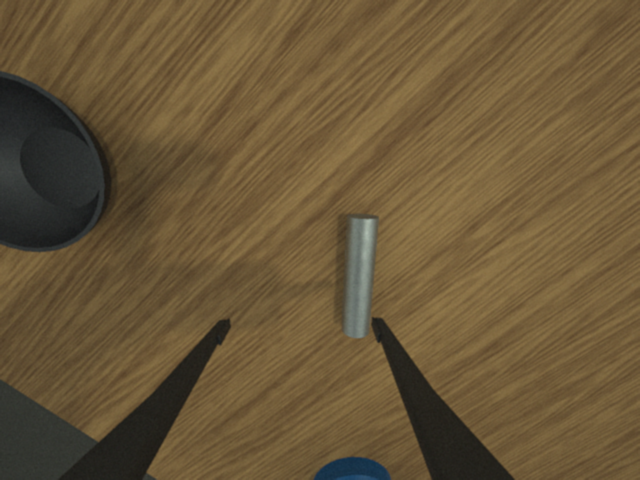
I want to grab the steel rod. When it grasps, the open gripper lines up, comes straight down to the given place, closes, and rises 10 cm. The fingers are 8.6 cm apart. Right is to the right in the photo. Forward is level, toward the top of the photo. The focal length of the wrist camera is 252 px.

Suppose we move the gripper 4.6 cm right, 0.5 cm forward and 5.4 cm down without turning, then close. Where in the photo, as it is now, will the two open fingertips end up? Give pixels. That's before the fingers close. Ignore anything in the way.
[308, 278] and [413, 277]

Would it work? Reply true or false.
true

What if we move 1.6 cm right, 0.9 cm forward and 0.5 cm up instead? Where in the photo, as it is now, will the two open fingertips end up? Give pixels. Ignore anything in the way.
[253, 313] and [400, 311]

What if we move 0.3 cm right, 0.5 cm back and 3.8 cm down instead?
[251, 299] and [363, 297]
